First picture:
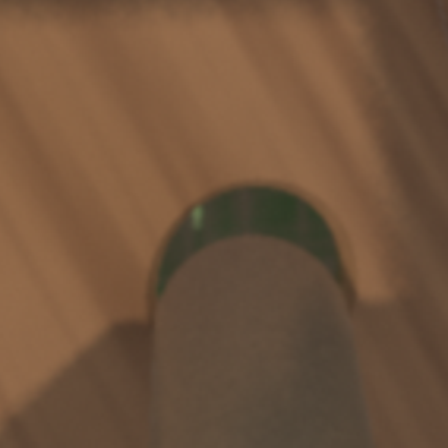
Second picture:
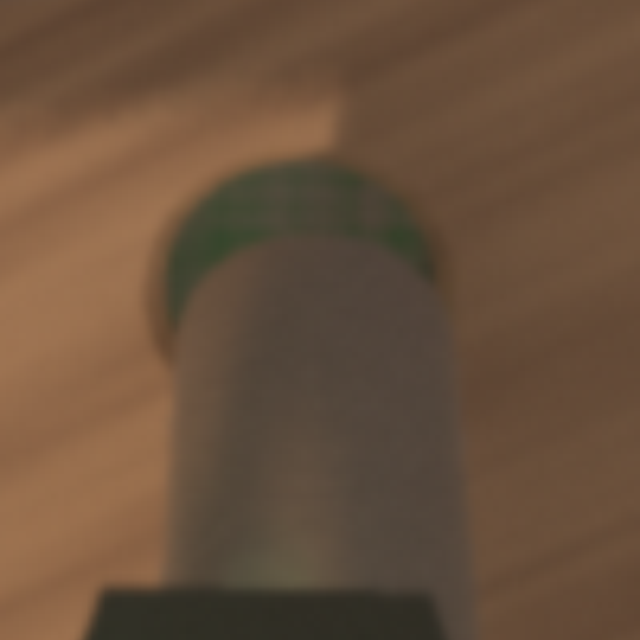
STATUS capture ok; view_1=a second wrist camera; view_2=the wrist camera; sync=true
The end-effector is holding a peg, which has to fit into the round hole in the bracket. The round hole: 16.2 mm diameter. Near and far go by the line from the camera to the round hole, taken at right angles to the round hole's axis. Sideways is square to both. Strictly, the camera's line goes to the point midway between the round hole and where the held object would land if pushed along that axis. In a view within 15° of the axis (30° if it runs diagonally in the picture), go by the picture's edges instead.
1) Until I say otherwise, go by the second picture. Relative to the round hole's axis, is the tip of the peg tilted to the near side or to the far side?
Near side

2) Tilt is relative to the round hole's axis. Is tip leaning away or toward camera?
toward

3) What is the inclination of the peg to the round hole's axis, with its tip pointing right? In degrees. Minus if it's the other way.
0

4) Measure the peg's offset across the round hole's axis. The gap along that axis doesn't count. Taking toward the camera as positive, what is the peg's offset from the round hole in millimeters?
-0.9 mm

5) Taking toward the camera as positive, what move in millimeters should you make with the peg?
0.9 mm
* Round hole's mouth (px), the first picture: (253, 287)
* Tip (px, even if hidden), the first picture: (251, 320)
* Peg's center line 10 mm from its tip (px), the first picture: (257, 395)
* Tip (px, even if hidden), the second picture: (314, 332)
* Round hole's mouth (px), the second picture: (299, 295)
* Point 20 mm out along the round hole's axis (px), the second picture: (299, 452)
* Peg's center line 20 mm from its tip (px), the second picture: (317, 553)
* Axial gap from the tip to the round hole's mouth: 3.2 mm
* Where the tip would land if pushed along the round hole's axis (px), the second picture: (314, 309)
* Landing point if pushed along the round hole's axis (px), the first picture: (243, 299)
